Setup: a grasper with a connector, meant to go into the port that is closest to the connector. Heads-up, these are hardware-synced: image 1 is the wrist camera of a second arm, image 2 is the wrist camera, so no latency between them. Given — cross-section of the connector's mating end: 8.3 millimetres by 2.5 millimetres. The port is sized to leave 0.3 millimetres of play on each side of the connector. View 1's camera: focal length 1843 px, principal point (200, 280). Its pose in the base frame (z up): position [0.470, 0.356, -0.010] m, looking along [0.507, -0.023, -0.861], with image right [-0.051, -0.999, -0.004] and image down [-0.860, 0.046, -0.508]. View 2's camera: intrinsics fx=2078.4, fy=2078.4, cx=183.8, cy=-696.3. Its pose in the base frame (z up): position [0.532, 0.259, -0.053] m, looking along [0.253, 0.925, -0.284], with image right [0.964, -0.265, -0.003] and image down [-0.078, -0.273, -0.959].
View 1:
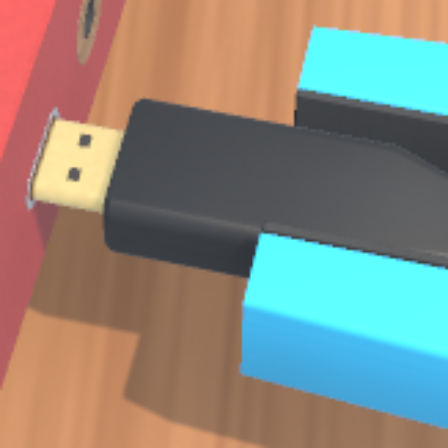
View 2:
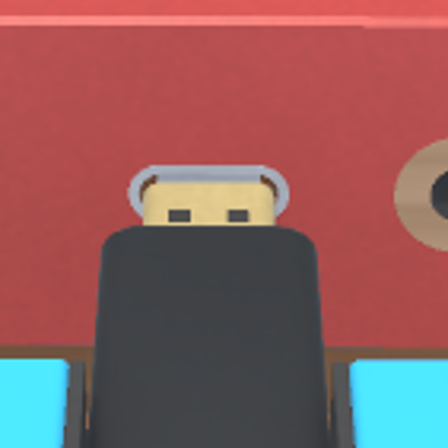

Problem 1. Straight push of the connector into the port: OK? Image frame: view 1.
Yes. It's lined up and straight, so slide it straight in.
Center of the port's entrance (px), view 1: (42, 158)
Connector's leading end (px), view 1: (44, 158)
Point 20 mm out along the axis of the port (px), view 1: (264, 200)
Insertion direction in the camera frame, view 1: [-0.97, -0.19, 0.12]
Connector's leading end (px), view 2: (208, 196)
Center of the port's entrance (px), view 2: (208, 193)
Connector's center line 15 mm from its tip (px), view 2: (208, 380)
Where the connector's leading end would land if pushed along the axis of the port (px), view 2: (208, 194)
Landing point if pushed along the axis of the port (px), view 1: (42, 158)
